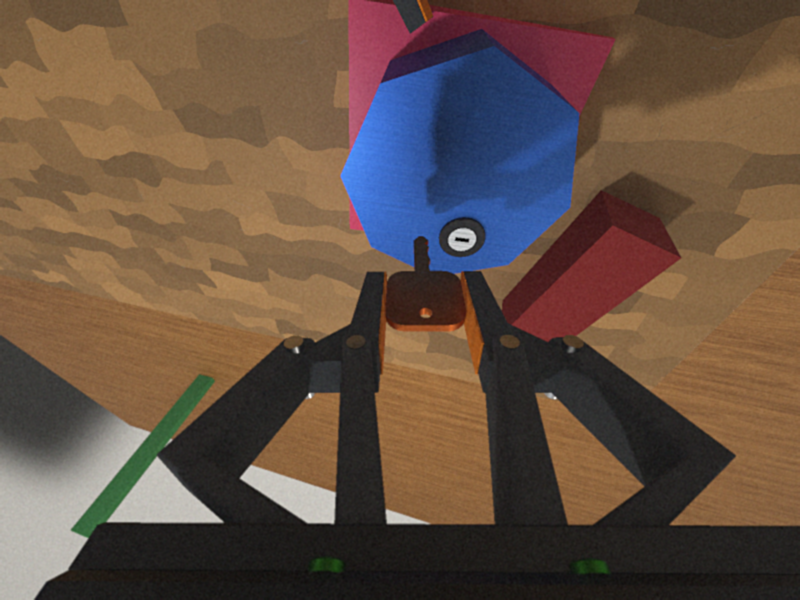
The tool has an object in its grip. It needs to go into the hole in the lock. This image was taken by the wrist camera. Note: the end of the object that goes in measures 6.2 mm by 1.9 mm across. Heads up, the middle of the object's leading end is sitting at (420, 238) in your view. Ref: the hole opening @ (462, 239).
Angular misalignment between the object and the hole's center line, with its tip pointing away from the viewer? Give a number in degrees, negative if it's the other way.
1

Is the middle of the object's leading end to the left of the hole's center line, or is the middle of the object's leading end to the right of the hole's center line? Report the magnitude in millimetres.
Left, 17.4 mm

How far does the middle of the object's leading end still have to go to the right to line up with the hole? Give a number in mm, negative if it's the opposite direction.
17.4

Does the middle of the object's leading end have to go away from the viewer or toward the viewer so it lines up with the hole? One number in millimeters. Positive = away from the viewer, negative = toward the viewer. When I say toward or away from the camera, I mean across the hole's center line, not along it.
10.5

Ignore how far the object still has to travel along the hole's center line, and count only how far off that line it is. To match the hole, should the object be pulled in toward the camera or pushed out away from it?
Pushed out

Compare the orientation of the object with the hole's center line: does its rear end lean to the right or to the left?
Right

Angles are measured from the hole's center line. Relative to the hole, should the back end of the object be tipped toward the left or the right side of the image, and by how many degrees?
Toward the left side, 3 degrees
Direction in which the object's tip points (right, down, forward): [0.01, -0.71, 0.70]
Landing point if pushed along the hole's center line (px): (421, 222)
